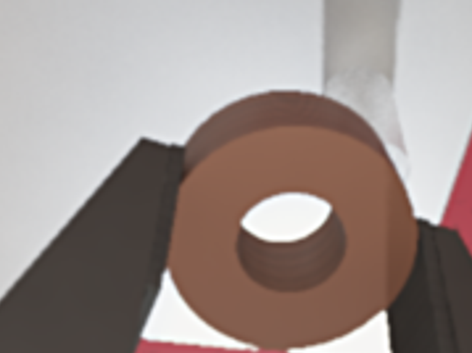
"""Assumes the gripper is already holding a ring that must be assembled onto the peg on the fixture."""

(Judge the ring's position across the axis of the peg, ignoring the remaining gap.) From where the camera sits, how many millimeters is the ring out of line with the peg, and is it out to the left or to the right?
11.8 mm, to the left

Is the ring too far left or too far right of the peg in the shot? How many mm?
Left, 11.8 mm

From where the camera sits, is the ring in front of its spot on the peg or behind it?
in front

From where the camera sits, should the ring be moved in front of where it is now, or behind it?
behind

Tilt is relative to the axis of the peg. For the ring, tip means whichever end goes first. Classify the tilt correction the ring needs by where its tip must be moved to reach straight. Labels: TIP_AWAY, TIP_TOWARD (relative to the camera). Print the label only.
TIP_TOWARD

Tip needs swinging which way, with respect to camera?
Toward the camera.
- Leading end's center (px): [283, 196]
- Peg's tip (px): [370, 174]
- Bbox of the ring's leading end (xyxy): [169, 88, 395, 293]
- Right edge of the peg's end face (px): [411, 171]
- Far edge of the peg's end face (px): [371, 206]
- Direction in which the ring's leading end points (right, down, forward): [-0.08, -0.39, 0.92]
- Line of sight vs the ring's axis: 26 degrees
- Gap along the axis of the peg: 13.4 mm
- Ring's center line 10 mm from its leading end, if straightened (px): [284, 250]
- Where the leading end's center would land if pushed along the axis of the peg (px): [281, 136]
